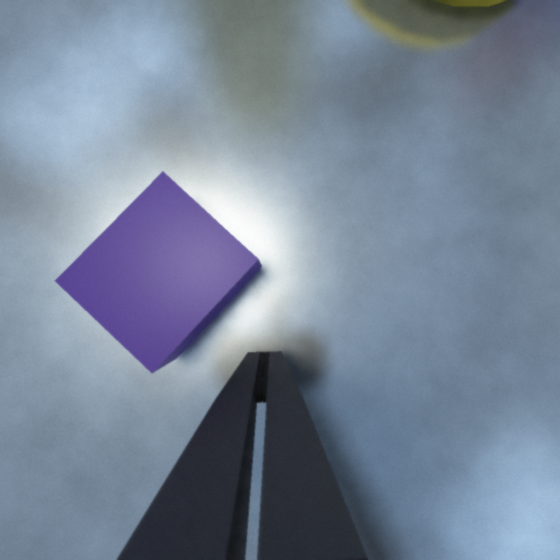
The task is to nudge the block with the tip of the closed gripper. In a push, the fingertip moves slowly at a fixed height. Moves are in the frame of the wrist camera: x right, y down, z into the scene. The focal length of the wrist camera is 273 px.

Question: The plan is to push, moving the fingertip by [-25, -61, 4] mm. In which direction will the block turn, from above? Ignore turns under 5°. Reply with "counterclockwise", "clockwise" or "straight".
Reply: counterclockwise

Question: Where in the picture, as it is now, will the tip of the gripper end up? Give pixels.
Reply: [220, 243]

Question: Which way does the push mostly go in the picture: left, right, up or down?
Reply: up

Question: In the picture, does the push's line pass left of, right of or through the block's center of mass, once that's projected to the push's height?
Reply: Right of it

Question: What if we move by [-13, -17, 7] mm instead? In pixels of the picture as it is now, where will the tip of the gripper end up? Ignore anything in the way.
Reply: [243, 321]

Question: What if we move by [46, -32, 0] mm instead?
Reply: [348, 296]

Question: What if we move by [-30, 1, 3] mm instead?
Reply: [211, 354]
